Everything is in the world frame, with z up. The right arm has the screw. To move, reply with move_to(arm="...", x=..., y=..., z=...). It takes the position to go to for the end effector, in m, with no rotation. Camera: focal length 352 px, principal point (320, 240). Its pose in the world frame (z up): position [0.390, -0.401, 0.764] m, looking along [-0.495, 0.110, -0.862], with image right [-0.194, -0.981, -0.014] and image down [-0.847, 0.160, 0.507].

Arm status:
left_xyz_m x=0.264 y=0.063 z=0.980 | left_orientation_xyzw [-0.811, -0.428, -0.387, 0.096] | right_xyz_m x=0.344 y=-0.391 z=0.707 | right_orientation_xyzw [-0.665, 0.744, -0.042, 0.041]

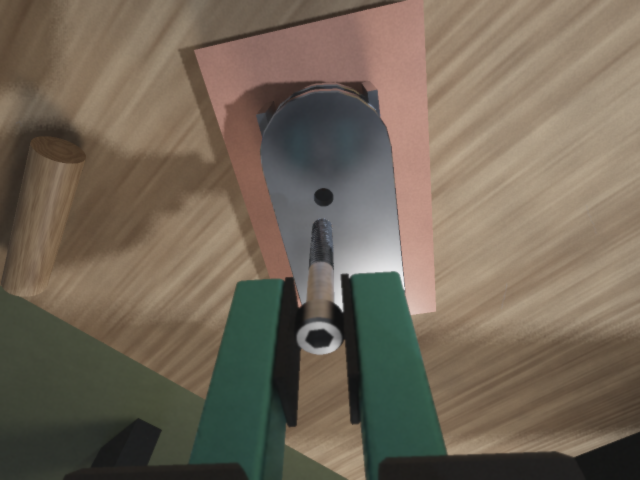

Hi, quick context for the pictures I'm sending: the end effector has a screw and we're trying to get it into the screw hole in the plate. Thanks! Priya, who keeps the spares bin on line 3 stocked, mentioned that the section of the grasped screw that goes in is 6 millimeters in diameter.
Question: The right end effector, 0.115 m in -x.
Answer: move_to(arm="right", x=0.229, y=-0.391, z=0.707)
